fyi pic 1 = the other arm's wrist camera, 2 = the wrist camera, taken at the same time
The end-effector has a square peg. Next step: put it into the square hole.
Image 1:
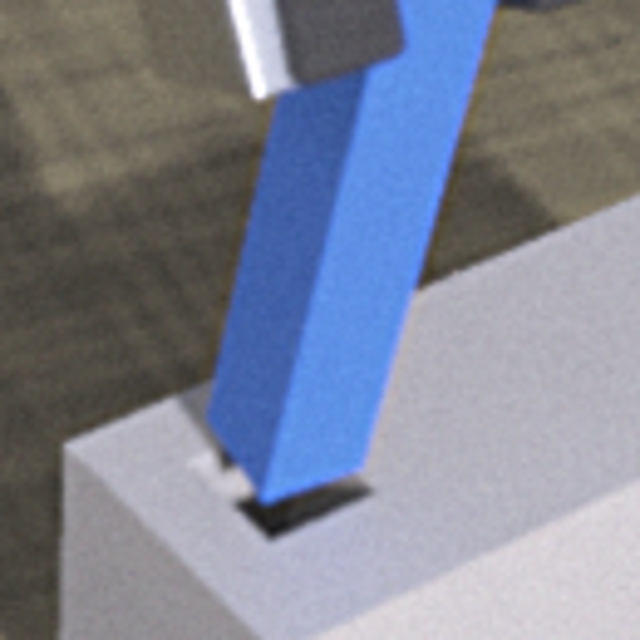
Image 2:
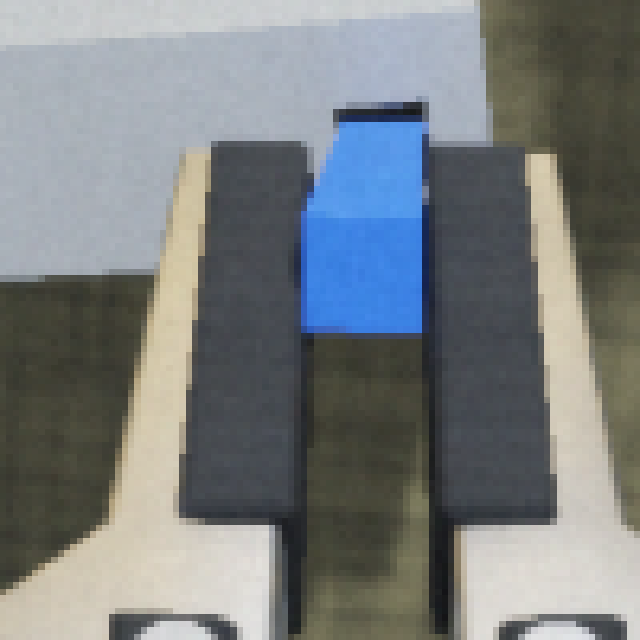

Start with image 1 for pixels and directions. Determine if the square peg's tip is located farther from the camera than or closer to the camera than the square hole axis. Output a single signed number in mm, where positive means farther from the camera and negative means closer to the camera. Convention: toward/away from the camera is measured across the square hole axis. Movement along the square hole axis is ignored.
+0.3
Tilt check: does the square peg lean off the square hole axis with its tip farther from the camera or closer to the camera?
farther
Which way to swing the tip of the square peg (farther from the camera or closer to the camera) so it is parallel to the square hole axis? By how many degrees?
7.3 deg closer
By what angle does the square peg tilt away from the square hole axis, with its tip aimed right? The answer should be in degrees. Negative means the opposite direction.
-6.2
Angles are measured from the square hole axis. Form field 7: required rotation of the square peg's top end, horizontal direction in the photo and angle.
Left, 6.2°
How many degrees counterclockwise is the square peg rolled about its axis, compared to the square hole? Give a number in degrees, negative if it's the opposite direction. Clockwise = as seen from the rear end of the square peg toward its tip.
-6.2
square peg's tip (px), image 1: (284, 443)
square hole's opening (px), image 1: (284, 476)
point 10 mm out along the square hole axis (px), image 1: (294, 356)
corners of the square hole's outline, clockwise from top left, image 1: (192, 463), (297, 416), (376, 489), (271, 538)
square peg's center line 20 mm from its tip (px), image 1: (339, 223)
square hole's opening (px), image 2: (382, 150)
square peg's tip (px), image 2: (382, 161)
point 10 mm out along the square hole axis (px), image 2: (382, 183)
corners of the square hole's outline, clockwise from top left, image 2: (332, 111), (424, 102), (432, 189), (342, 197)
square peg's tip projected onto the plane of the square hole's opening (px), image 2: (383, 153)
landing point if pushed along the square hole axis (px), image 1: (281, 473)
